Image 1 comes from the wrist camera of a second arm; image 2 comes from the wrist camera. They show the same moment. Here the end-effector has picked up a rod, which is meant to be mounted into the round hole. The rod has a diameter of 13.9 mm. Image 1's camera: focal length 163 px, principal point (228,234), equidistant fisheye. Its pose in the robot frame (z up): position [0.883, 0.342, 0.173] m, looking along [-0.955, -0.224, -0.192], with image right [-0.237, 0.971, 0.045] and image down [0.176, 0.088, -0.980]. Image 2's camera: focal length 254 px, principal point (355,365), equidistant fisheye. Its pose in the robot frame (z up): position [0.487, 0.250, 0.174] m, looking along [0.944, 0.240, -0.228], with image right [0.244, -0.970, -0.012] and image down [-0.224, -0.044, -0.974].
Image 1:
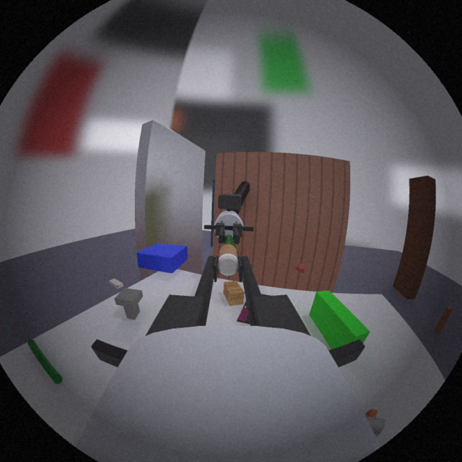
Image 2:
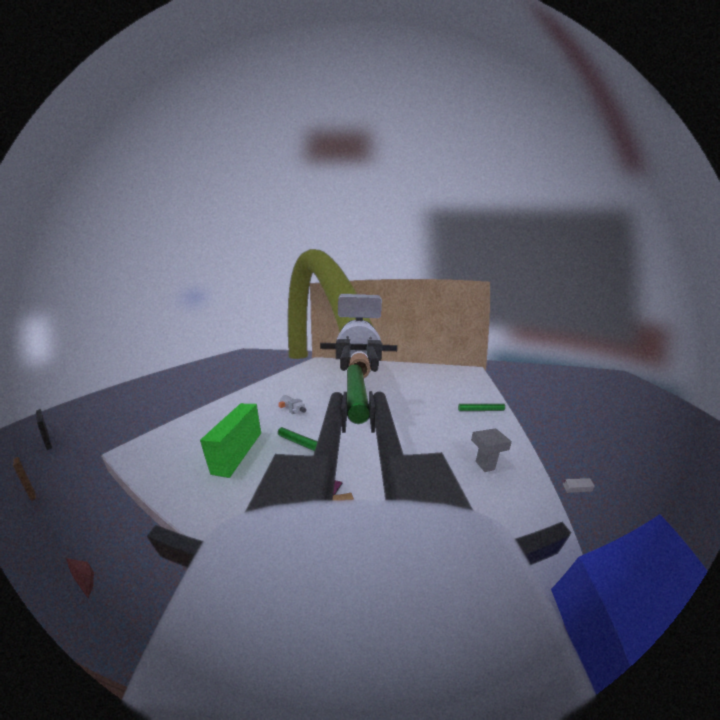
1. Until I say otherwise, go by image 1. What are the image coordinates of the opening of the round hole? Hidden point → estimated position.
(228,252)
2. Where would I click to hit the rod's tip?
(232,252)
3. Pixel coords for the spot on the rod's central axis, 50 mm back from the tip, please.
(229,243)
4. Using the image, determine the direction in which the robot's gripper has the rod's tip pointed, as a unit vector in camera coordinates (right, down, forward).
[0.04, 0.16, -0.99]
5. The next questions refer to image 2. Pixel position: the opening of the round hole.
(359,369)
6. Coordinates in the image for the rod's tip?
(354,371)
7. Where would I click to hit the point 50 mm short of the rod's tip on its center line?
(356,390)
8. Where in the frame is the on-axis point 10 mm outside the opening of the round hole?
(359,372)
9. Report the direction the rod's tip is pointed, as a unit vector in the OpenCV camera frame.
[-0.03, -0.26, 0.97]
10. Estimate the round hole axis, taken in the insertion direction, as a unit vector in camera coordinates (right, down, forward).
[0.01, -0.22, 0.97]
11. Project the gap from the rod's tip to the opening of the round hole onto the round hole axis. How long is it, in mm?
Can't tell exactly from this far: probably 0 to 21 mm. A closer look would settle it.
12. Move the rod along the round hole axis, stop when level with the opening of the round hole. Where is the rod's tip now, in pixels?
(354,370)
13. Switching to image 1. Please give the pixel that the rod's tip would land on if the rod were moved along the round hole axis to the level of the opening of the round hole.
(232,253)
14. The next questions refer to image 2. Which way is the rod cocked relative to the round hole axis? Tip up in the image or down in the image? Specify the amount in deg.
Up, 2°
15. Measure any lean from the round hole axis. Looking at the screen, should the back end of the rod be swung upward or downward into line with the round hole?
upward
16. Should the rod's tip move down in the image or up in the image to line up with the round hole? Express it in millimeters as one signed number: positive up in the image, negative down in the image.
1
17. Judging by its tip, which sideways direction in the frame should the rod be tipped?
Right
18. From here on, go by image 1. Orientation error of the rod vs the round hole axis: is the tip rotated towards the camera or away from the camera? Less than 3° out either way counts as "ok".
ok
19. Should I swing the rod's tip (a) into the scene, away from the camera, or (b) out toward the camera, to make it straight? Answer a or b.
a
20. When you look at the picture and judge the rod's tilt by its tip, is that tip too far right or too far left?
The tip is too far right.
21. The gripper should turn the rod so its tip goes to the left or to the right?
So the tip goes to the left.
